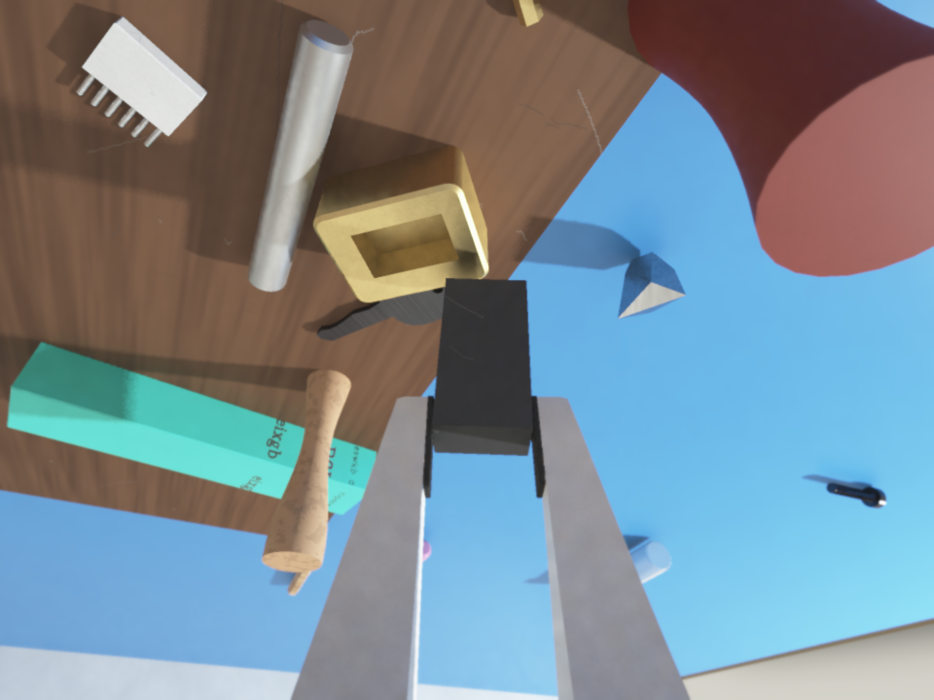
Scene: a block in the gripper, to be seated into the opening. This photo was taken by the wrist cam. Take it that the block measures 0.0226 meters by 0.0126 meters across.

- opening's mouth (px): (405, 247)
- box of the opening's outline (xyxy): [350, 213, 459, 278]
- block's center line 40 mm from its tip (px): (482, 411)
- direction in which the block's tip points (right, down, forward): [0.04, -0.77, 0.64]
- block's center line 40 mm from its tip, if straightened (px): (489, 410)
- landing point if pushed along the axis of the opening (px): (485, 279)
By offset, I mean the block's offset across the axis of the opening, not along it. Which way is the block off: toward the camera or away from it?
Away from the camera, 10.7 mm.
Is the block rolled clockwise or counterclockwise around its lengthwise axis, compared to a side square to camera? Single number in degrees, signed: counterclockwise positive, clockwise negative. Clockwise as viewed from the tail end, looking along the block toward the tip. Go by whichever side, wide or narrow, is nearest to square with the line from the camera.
-0.4
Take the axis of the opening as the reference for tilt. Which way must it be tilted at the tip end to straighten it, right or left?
left
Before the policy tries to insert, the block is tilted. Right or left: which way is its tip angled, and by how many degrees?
Right, 2.3 degrees
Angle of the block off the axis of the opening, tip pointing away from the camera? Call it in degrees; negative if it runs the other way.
-0.8
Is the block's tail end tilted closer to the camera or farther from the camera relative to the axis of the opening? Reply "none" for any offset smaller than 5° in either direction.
none
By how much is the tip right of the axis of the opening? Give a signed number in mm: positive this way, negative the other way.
23.2
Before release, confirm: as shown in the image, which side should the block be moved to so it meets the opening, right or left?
Left
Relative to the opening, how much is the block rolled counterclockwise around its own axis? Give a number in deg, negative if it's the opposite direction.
-16.0
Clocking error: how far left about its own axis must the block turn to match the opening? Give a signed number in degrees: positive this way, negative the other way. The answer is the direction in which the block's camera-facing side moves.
16.0
